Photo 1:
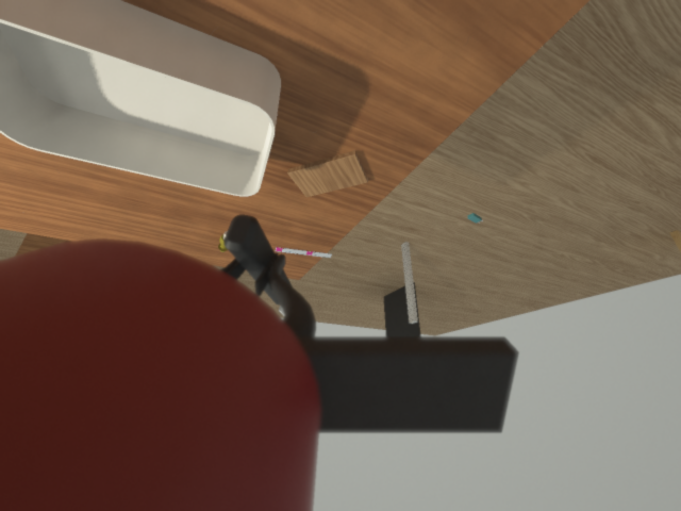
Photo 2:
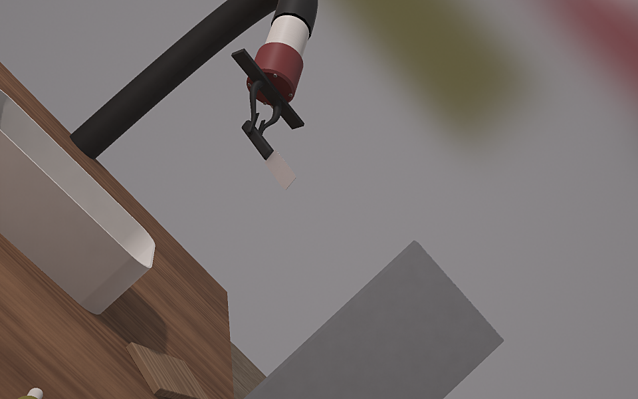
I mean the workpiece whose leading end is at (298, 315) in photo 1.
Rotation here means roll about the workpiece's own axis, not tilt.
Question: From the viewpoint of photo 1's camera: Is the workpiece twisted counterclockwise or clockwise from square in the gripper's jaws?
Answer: clockwise
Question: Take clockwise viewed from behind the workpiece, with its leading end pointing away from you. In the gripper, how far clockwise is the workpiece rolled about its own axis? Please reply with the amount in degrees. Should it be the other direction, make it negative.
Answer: 12
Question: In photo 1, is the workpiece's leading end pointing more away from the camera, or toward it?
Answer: away
